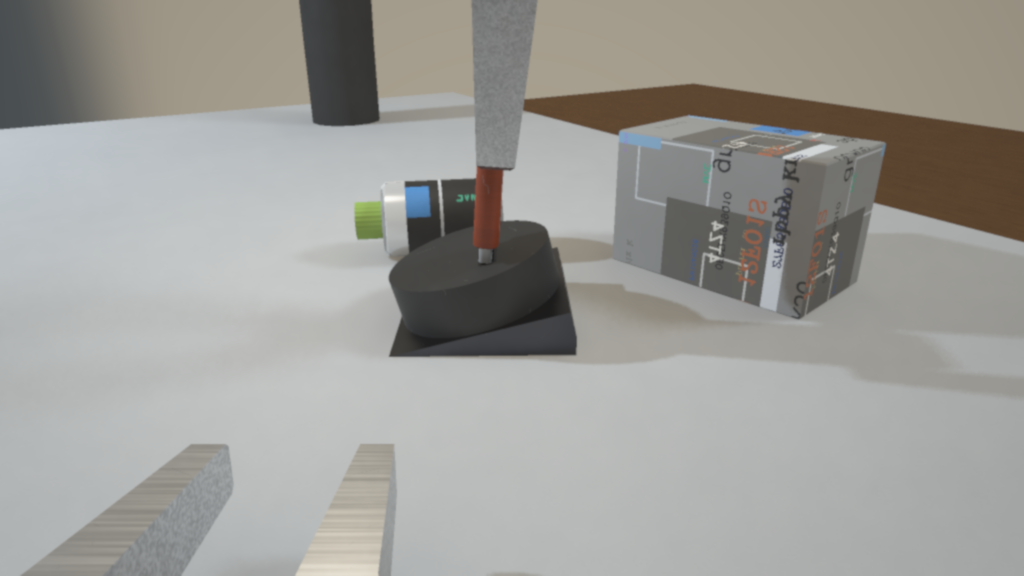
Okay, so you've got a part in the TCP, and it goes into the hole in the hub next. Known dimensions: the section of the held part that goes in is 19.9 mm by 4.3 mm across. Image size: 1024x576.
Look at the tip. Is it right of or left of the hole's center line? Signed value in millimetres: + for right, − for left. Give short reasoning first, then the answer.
Tip at (486, 252), hole at (487, 253)
Gap along the axis ≈ 1.0 mm
Pushed straight in, it lands at (487, 255)
Its miss has a component of 1.1 px left
Scale that way ≈ 2.86 px/mm
Offset = 1.1 / 2.86 = 0.4 mm
Answer: -0.4
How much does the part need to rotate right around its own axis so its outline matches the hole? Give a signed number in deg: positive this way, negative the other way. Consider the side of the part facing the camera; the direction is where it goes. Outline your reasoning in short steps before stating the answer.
Across its tip, its midline runs from (480, 251) to (492, 252)
Matched to the hole, that would run from (480, 252) to (492, 252)
So it's rolled about 1° left
Answer: +1
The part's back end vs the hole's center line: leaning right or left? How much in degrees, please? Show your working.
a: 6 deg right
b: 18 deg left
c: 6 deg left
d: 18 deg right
Tip at (486, 252)
20 mm back along its center line: (489, 197)
If it were straight, that would be at (469, 198)
The difference has a component of 18.7 px right
At about 2.98 px/mm, that's 18.7 / 2.98 = 6.3 mm
Its back end leans asin(6.3 / 20) = 18° that way, so its tip points left
Answer: d
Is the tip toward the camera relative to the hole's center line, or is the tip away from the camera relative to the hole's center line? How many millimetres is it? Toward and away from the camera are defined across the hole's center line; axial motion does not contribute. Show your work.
Tip at (486, 252), hole at (487, 253)
Gap along the axis ≈ 1.0 mm
Pushed straight in, it lands at (487, 255)
Its miss has a component of 1.3 px toward the camera
Scale that way ≈ 0.96 px/mm
Offset = 1.3 / 0.96 = 1.4 mm
Answer: toward, 1.4 mm
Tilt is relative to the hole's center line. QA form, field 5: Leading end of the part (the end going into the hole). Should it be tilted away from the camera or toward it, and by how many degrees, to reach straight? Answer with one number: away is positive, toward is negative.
-5°
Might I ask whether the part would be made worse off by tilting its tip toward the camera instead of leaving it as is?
No
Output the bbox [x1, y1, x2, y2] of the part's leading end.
[478, 241, 493, 263]
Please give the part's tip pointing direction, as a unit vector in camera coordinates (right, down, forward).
[-0.06, 0.90, 0.43]
